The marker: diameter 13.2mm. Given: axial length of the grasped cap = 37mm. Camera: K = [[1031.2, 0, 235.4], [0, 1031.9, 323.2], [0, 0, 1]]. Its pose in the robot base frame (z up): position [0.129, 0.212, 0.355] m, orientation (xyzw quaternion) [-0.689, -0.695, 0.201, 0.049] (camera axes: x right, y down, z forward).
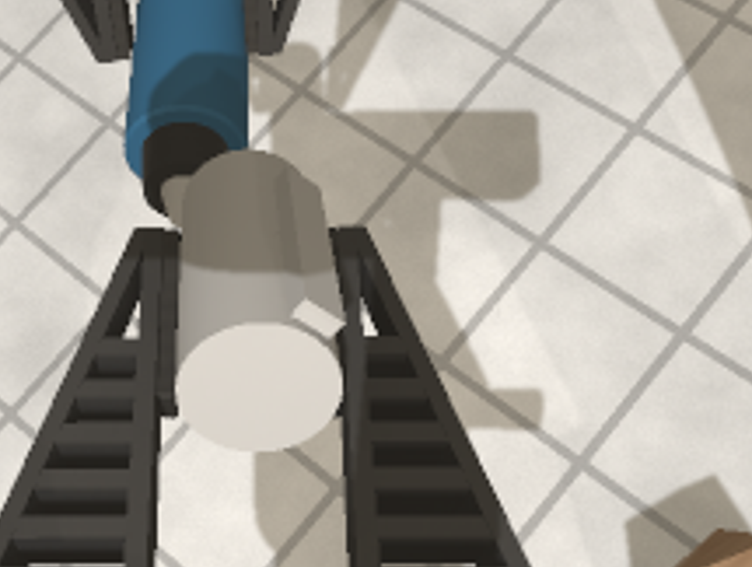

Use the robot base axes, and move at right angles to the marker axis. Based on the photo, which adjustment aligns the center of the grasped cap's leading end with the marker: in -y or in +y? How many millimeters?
11 mm -y

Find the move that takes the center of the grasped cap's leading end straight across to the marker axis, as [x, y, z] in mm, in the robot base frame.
[3.6, -10.9, -8.8]

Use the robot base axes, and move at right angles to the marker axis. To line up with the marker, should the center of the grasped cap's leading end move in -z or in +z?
-z

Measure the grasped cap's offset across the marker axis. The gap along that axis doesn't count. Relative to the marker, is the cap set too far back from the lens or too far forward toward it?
Too far forward toward the lens, 12 mm.

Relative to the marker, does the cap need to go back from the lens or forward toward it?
Back from the lens, 12 mm.

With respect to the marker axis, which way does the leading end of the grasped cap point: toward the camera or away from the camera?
Away

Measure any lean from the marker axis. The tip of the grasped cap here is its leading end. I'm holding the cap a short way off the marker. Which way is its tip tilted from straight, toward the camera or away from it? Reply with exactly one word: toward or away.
away

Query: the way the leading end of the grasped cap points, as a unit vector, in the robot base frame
[-0.83, -0.18, -0.53]

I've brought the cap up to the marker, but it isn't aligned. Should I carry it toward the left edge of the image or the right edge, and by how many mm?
The left edge, 9 mm

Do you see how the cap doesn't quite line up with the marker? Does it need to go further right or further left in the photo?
It needs to go further left.
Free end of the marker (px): (182, 218)
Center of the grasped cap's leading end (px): (247, 207)
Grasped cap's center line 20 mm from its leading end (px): (252, 295)
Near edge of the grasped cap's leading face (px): (249, 148)
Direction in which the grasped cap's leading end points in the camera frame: [-0.02, -0.59, 0.81]
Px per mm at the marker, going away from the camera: 4.8
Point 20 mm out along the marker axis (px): (177, 332)
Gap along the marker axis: 8 mm
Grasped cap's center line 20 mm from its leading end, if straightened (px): (247, 334)
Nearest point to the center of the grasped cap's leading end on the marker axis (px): (180, 264)
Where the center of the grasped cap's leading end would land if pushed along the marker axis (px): (246, 160)
